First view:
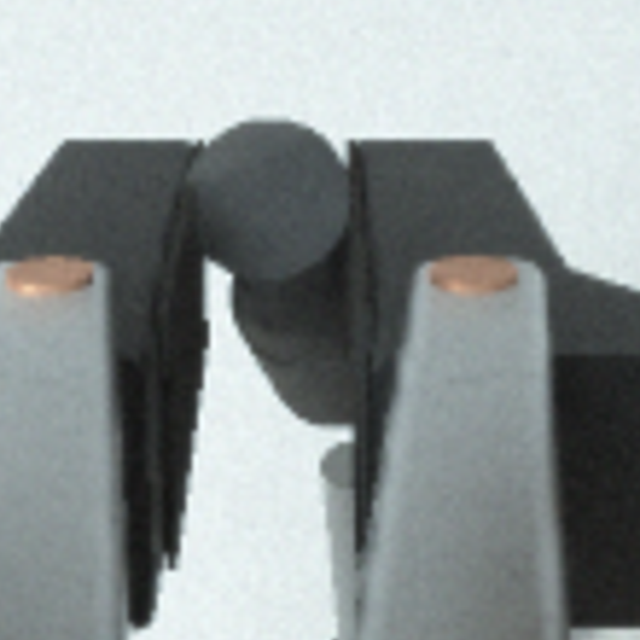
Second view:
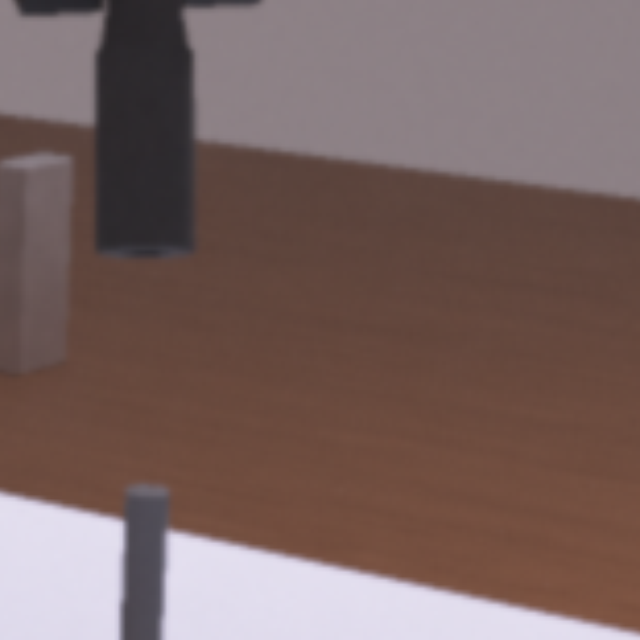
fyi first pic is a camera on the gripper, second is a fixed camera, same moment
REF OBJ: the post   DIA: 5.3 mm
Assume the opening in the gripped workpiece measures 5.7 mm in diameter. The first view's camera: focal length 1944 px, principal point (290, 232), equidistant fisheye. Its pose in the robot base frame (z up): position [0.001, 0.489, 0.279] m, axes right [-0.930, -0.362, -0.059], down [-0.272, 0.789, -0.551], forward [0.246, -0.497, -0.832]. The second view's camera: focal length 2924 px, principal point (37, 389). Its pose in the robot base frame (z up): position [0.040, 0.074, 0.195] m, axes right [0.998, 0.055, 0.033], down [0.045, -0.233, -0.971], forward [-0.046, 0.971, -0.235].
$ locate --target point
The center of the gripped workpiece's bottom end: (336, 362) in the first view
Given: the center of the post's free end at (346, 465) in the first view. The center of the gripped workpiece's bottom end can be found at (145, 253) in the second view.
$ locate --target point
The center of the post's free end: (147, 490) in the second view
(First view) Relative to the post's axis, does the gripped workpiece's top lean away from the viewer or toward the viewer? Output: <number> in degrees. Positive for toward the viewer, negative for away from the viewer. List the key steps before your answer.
Lower end at (336, 362)
30 mm back along its center line: (298, 272)
If it were straight, that would be at (320, 164)
The difference has a component of 96.2 px toward the viewer
At about 11.22 px/mm, that's 96.2 / 11.22 = 8.6 mm
Its top leans asin(8.6 / 30) = 17° that way, so its lower end points away from the viewer
Answer: +17

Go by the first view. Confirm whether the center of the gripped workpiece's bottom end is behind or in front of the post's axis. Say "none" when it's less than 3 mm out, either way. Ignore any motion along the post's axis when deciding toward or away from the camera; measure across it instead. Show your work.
The first view: lower end at (336, 362), post at (346, 465)
The second view: lower end at (145, 253), post at (147, 490)
Let g be the gap along the axis, d the offset away from the first view's camera, and s the offset to the right in the first view
s ≈ -0.2 mm
In the first view it looks 9.0 mm out along the axis: 0.45 g + 0.89 d = 9.0
In the second view it looks 28.0 mm out along the axis: 0.96 g - 0.24 d - 0.11 s = 28.0
Solving: g = 28.1 mm, d = -4.1 mm
Answer: in front
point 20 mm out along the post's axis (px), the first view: (338, 368)
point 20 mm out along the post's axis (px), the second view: (154, 327)
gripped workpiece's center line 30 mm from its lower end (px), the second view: (144, 2)
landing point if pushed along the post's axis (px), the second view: (135, 482)
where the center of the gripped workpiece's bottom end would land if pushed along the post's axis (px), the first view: (347, 500)
